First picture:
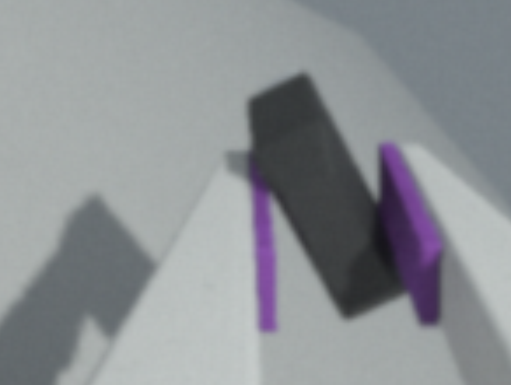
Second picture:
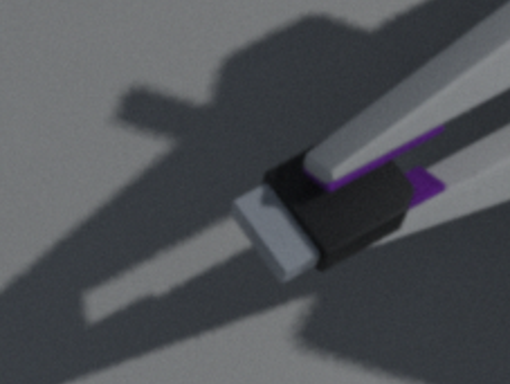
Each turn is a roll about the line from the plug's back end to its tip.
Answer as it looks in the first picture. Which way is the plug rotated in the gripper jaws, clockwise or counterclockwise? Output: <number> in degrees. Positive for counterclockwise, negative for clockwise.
26
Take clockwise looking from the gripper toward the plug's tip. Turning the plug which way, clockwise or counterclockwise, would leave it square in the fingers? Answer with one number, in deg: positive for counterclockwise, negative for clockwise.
-26
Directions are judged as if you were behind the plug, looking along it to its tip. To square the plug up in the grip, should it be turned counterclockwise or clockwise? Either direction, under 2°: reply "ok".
clockwise
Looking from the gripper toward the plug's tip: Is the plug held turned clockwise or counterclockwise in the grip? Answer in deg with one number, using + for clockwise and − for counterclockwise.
-26
